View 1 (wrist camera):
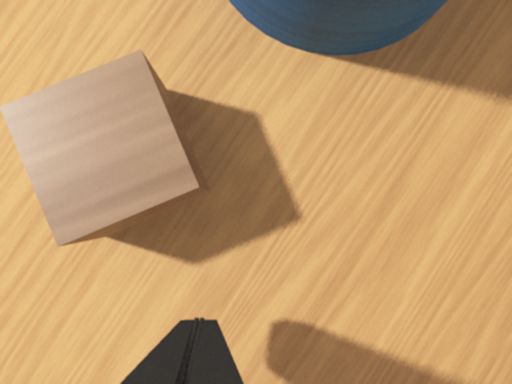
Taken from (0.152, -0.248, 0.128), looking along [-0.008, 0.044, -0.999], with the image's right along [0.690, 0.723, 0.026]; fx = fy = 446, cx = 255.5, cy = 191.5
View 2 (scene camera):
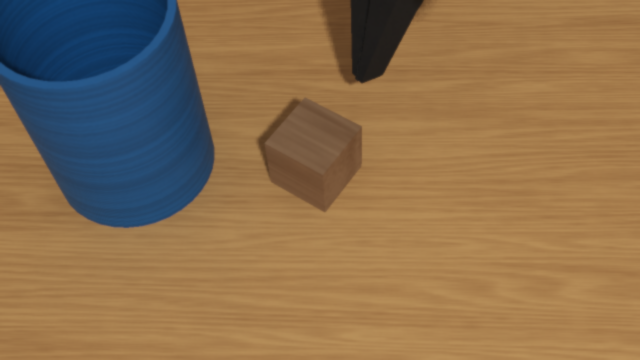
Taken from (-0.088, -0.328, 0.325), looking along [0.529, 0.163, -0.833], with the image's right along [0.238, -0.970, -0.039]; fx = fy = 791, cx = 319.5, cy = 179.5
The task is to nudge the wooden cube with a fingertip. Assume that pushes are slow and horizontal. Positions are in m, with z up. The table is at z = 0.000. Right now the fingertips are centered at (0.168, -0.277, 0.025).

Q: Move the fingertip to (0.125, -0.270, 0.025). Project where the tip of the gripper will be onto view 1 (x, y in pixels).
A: (95, 188)

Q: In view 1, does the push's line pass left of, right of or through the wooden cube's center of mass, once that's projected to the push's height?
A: Left of it

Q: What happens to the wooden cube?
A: It slides, and turns clockwise by about 25° (seen from above).
